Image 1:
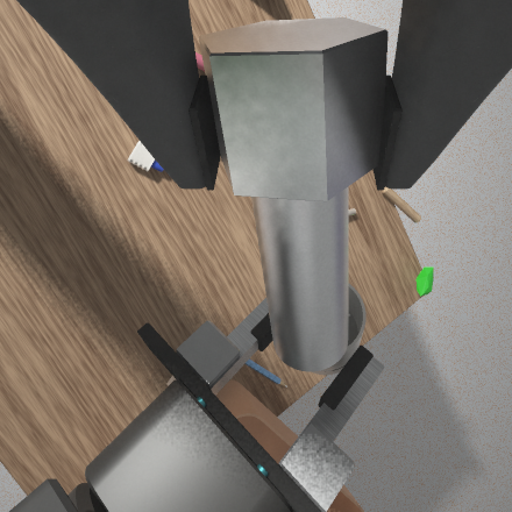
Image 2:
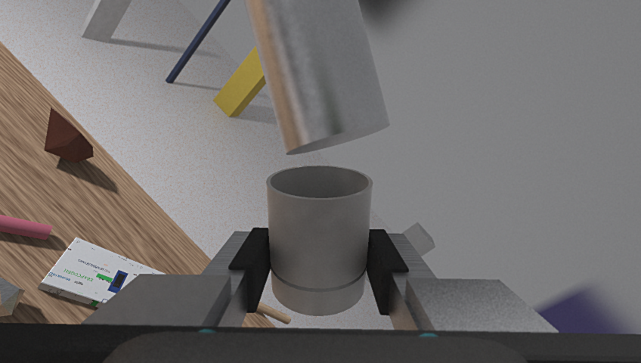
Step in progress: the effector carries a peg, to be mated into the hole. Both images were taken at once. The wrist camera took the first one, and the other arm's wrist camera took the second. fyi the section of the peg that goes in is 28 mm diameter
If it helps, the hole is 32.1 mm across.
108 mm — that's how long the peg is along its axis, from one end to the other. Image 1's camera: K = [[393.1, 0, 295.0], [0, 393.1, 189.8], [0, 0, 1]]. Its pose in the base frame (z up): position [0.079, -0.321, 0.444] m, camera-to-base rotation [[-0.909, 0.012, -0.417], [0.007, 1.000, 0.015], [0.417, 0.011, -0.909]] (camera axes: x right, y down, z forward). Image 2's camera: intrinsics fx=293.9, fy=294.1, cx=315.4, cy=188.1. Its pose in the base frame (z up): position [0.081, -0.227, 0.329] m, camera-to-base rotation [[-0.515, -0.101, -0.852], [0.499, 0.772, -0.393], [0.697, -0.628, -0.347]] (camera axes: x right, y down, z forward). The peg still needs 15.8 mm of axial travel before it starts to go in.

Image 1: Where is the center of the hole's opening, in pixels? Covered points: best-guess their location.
[325, 313]

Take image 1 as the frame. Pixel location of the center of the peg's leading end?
[310, 337]

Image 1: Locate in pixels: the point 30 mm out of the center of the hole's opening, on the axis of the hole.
[325, 287]

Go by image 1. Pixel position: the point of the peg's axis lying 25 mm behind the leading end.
[307, 289]

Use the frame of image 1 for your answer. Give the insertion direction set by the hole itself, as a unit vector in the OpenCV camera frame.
[0.06, 0.57, 0.82]

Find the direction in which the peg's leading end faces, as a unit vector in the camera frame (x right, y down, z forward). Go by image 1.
[0.07, 0.85, 0.52]

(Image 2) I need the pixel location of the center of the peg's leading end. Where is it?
[337, 140]

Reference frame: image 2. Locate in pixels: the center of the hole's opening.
[319, 179]

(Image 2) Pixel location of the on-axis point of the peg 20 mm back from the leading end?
[317, 65]

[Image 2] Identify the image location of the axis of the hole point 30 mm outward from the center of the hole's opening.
[320, 82]

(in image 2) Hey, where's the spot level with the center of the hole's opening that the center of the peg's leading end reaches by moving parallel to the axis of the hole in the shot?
[335, 196]

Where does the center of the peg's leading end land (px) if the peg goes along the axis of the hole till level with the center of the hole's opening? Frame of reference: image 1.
[311, 347]

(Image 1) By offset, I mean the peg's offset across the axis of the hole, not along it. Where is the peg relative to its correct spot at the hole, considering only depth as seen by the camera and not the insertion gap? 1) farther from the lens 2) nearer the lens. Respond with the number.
2

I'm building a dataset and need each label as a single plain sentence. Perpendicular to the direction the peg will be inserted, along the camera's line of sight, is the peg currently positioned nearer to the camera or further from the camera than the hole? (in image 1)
It is positioned nearer to the camera.

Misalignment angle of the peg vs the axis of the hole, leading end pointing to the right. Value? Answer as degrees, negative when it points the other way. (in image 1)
1

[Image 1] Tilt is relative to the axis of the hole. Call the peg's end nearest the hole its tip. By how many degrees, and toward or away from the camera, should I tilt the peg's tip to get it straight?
24 degrees, away from the camera.

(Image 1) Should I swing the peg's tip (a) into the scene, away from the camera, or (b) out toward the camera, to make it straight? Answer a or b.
a
